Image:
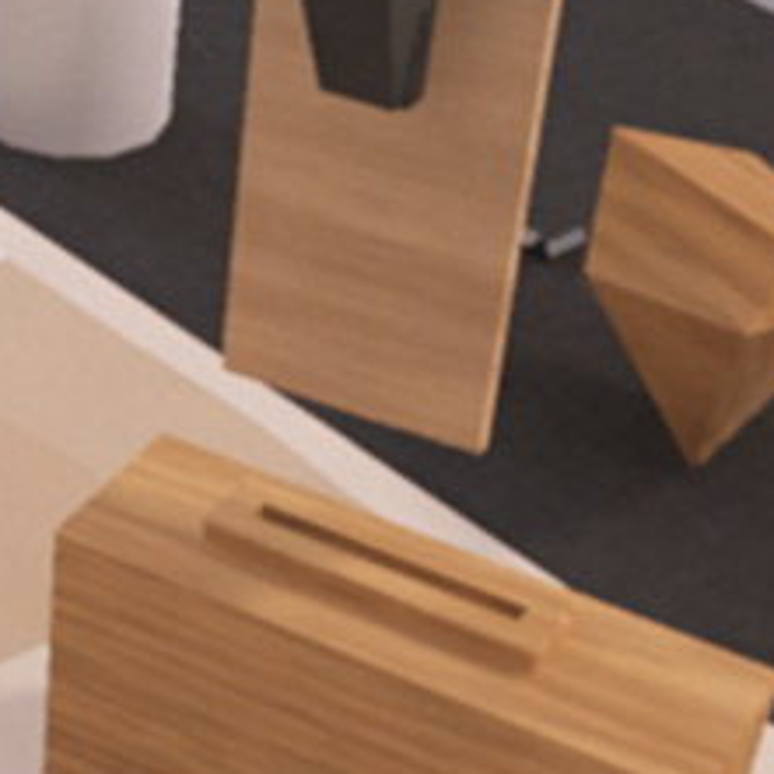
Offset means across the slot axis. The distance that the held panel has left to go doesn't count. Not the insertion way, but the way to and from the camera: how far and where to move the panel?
20.1 mm closer to the camera
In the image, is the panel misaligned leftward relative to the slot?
Yes
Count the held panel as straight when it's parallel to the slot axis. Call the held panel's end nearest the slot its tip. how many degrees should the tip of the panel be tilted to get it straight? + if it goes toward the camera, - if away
-5°
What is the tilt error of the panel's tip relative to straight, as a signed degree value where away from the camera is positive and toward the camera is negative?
-5°
